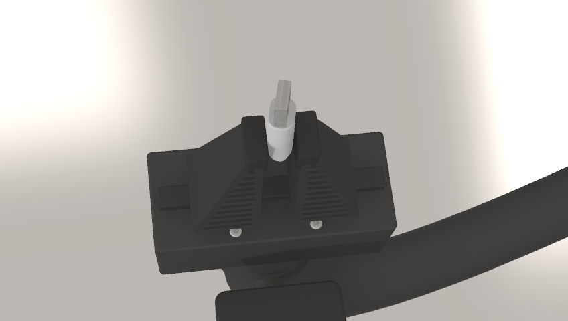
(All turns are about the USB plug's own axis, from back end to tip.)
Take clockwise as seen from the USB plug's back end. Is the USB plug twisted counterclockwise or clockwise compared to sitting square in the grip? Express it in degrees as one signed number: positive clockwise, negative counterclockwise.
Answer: -14
